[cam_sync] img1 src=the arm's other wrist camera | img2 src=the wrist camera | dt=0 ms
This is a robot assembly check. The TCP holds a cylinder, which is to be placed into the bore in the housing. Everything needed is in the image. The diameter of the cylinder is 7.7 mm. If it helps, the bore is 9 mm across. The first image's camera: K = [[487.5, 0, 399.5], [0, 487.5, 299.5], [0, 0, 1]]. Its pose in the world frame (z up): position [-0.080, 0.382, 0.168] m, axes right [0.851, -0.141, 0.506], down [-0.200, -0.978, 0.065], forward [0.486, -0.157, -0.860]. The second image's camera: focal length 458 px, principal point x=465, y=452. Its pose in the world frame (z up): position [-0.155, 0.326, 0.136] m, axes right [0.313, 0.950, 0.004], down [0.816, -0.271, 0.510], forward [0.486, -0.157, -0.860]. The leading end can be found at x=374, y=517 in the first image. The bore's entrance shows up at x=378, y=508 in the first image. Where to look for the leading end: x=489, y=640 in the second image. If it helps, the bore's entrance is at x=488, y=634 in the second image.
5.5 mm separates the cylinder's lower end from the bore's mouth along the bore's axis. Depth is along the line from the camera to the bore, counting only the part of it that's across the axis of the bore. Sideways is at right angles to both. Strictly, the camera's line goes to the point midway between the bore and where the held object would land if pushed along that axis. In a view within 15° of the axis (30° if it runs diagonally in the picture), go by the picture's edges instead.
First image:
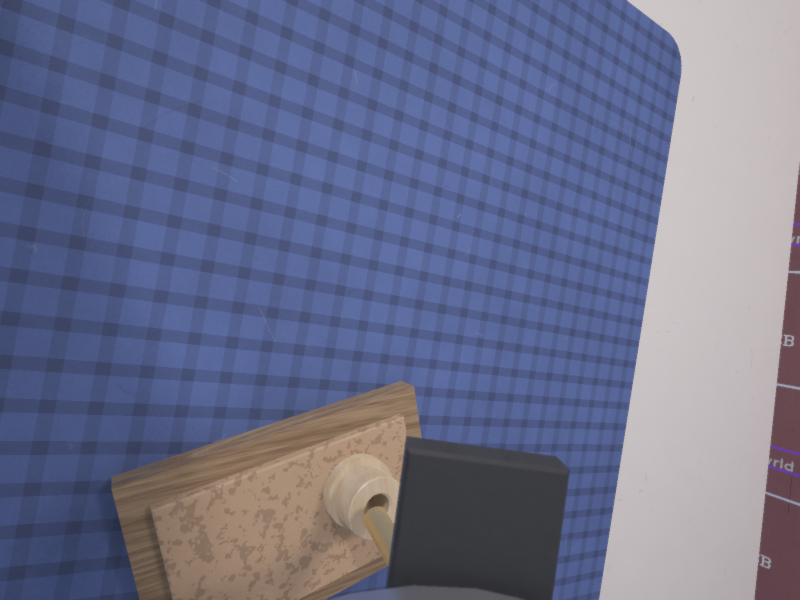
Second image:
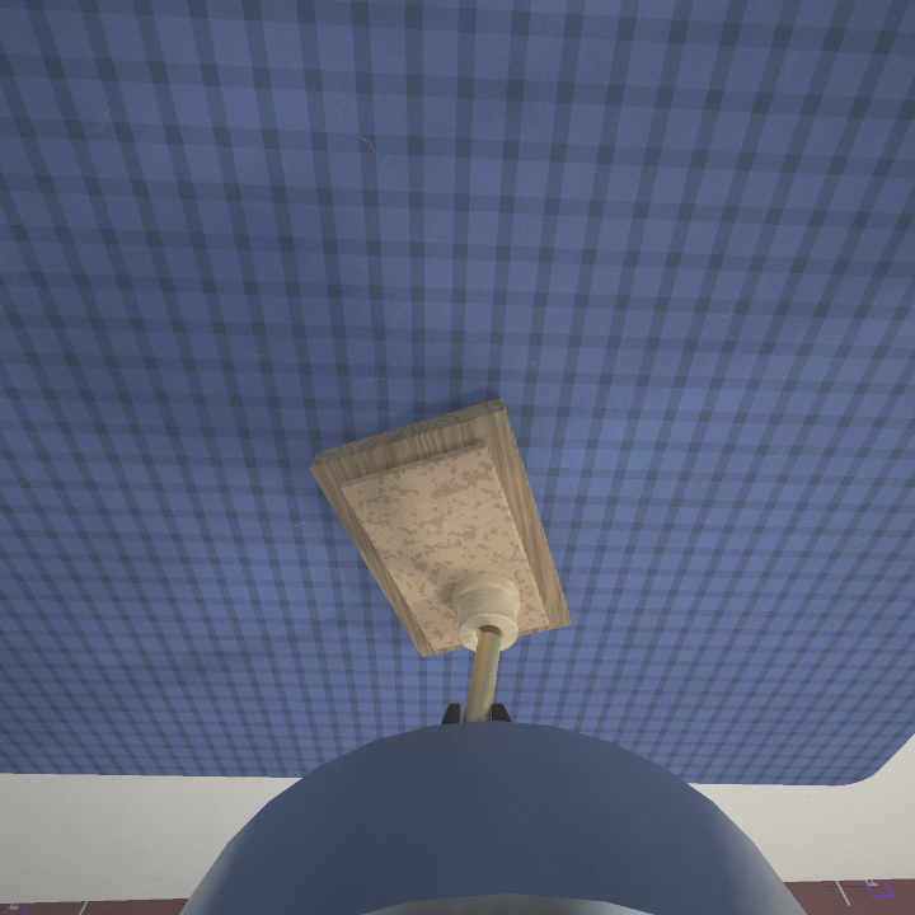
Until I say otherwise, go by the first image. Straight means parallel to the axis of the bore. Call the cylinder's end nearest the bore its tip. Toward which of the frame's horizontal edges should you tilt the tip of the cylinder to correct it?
Toward the bottom edge
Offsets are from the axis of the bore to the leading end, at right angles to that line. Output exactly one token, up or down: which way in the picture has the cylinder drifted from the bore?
down
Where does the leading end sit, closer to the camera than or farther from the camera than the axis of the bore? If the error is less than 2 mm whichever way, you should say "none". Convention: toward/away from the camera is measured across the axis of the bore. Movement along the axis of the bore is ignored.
Closer
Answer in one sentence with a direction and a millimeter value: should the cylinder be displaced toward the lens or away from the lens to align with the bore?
It should be displaced 3.3 mm away from the lens.
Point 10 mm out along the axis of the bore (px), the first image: x=393, y=522
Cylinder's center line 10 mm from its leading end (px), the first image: x=387, y=538
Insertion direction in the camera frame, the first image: [-0.51, -0.06, 0.86]
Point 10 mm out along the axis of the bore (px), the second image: x=489, y=660
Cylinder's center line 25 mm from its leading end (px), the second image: x=478, y=711
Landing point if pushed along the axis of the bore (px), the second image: x=488, y=626
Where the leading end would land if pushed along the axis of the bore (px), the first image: x=367, y=509
